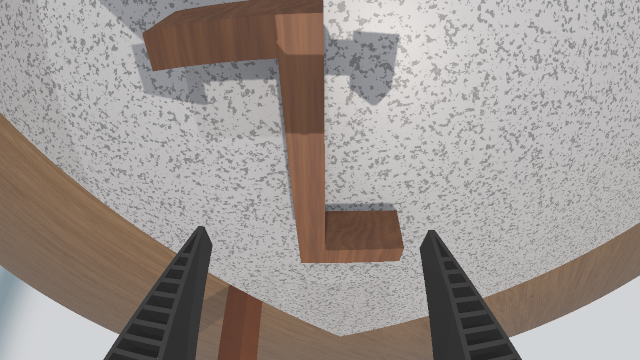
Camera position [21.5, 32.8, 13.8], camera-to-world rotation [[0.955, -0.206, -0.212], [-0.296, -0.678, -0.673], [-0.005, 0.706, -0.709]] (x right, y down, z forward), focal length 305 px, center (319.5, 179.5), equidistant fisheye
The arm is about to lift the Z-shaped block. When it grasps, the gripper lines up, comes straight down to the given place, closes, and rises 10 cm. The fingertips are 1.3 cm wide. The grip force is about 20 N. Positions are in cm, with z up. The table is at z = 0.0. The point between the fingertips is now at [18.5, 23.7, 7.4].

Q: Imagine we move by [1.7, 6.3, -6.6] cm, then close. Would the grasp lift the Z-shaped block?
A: No.

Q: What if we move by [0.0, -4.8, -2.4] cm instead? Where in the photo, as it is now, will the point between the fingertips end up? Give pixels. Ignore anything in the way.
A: [343, 249]
